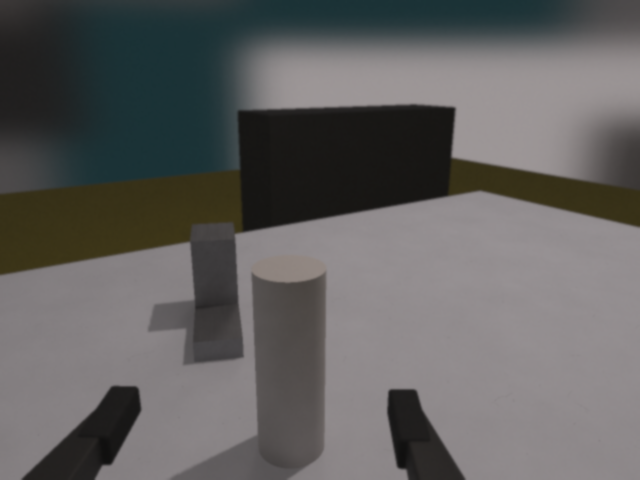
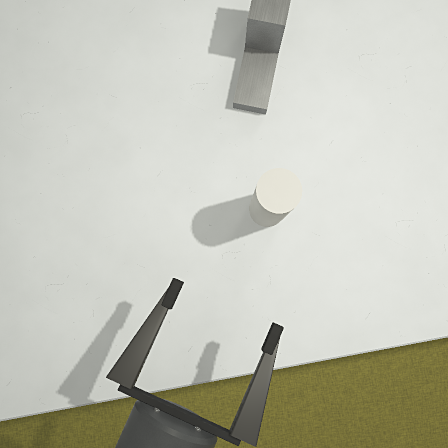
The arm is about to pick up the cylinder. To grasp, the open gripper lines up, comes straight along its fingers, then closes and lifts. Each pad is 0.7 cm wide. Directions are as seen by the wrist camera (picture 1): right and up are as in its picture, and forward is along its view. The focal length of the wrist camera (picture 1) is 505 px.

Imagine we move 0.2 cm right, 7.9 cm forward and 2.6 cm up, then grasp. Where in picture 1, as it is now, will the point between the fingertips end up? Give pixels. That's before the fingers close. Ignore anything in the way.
(287, 291)

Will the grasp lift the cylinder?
No.
